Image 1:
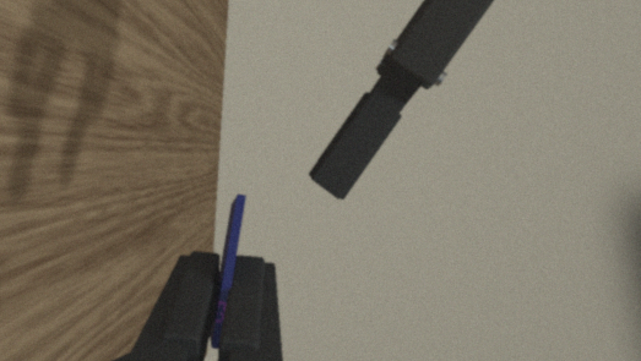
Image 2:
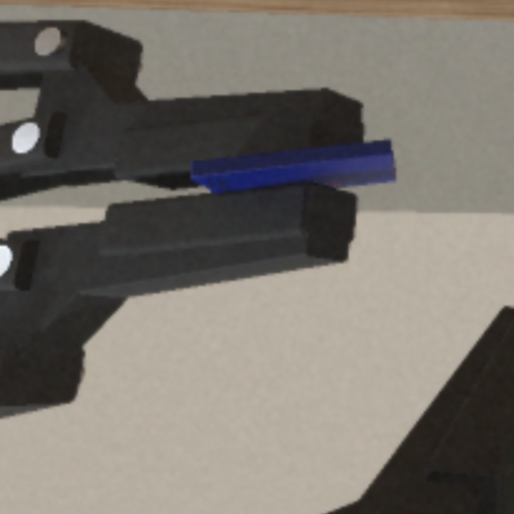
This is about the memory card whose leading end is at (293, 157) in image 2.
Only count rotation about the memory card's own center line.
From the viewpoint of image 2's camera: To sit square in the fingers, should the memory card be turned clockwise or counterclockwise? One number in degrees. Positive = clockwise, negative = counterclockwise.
7
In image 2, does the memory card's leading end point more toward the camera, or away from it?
Toward
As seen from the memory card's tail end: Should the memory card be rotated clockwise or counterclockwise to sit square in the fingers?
Counterclockwise
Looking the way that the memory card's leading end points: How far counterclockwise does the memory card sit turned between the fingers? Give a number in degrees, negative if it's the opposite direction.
-7
